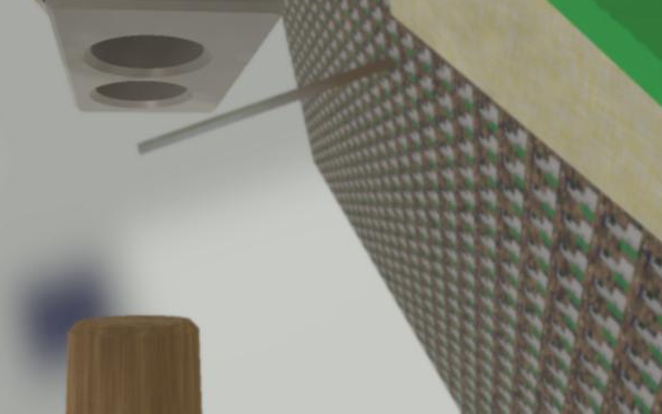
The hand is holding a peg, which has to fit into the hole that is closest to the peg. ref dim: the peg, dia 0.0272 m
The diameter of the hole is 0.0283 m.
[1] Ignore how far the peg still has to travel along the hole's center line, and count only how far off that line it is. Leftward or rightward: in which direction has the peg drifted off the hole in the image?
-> Leftward
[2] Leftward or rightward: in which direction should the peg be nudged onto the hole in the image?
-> Rightward
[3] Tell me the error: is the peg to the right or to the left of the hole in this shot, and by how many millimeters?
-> To the left, 3 millimeters
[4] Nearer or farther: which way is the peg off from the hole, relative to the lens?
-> Nearer
